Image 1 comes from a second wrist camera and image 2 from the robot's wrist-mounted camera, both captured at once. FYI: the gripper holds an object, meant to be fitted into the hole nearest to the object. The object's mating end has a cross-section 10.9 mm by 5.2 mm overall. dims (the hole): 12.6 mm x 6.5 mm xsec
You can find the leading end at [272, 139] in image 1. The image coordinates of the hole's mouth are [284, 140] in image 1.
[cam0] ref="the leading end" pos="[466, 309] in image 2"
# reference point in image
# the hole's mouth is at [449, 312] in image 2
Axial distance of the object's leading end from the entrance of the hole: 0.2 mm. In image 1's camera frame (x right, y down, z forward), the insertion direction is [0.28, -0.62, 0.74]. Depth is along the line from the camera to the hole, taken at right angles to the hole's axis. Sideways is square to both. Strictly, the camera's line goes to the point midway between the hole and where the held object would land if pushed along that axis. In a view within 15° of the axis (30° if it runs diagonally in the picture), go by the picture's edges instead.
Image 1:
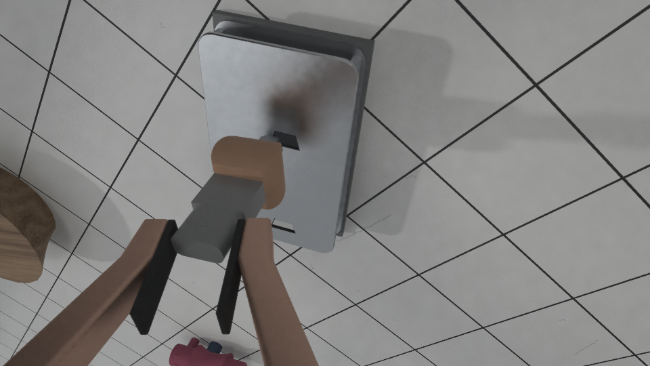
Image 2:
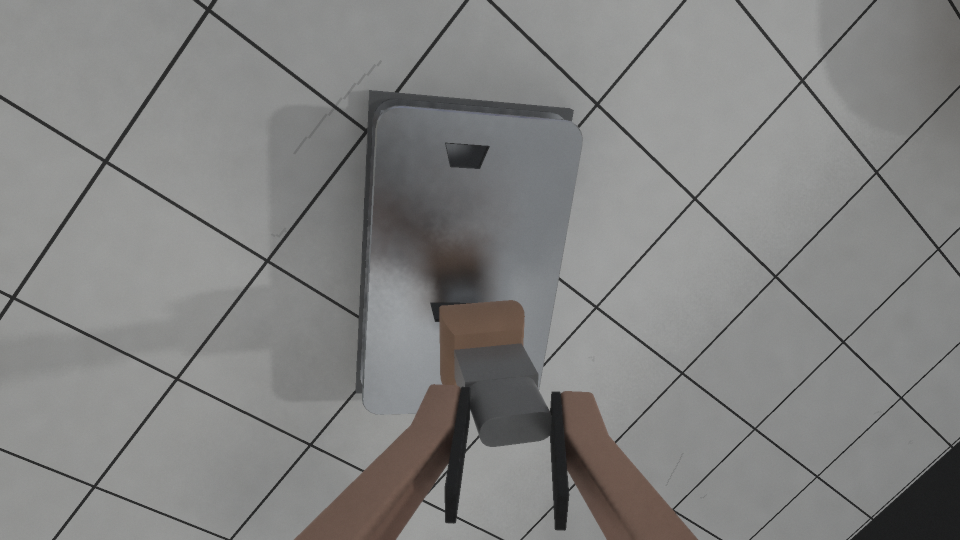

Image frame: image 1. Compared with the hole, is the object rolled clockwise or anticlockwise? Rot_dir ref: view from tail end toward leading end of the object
anticlockwise
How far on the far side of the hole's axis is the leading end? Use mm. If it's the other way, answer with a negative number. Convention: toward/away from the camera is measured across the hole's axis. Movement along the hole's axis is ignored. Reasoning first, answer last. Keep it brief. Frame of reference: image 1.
Image 1: leading end at [272, 139], hole at [284, 140]
Image 2: leading end at [466, 309], hole at [449, 312]
Let g be the gap along the axis, d the offset away from image 1's camera, and s the offset to the right in image 1
s ≈ -4.3 mm
In image 1 it looks 2.7 mm out along the axis: 0.64 g + 0.77 d + 0.01 s = 2.7
In image 2 it looks 1.0 mm out along the axis: 0.48 g - 0.57 d - 0.67 s = 1.0
Solving: g = 0.2 mm, d = 3.4 mm
So: 3.4
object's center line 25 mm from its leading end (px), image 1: [247, 176]
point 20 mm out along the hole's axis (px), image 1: [266, 169]
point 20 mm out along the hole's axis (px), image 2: [460, 343]
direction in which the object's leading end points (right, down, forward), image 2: [-0.21, -0.39, 0.90]
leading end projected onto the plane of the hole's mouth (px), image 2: [466, 309]
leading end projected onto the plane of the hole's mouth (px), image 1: [272, 139]
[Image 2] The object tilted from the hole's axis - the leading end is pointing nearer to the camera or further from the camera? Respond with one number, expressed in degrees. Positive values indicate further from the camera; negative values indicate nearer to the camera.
0
